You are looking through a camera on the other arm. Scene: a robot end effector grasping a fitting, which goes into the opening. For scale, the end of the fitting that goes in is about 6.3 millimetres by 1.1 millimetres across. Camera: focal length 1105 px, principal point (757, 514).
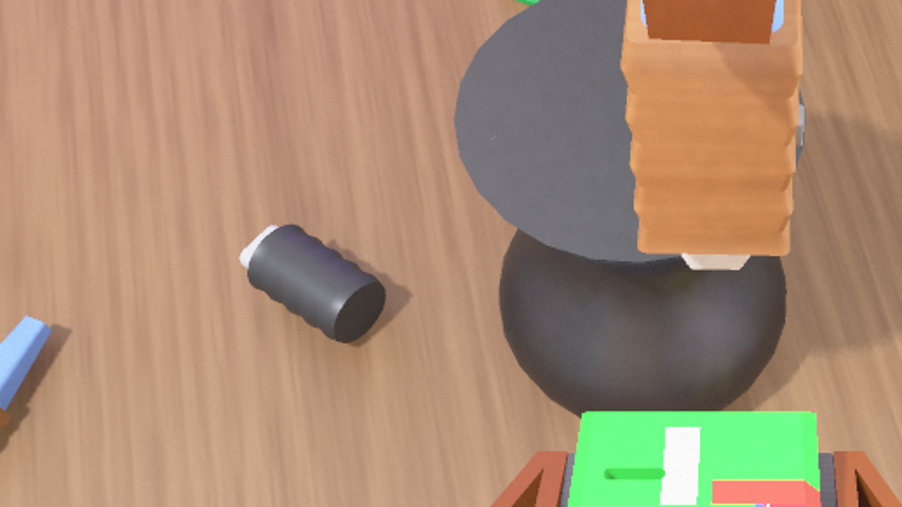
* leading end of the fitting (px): (715, 265)
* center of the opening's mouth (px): (634, 473)
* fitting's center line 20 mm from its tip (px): (714, 87)
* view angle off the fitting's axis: 43°
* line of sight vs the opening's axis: 45°
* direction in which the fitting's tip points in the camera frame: [-0.03, 0.51, 0.86]
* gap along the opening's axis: 28.5 mm
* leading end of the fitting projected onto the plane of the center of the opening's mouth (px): (722, 476)
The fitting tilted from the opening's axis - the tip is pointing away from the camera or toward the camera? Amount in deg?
away, 12°
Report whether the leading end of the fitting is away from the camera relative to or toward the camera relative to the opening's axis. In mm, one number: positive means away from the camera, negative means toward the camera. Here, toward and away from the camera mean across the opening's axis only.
-1.5
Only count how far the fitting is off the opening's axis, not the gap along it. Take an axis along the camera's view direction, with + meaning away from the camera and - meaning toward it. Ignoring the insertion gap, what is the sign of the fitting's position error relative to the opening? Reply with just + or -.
-
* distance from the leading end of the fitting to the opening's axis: 10.1 mm
